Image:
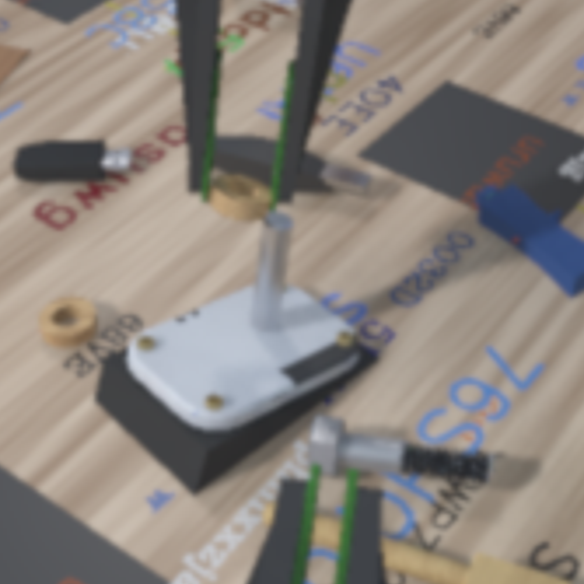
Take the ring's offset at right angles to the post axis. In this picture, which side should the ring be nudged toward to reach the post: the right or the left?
It should be nudged toward the right.
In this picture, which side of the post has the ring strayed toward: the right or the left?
It has strayed toward the left.
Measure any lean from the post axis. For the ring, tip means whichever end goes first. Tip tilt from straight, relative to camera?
7° toward the camera.
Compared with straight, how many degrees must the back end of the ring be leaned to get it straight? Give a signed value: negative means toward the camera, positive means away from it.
-7°
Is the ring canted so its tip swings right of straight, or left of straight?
Left
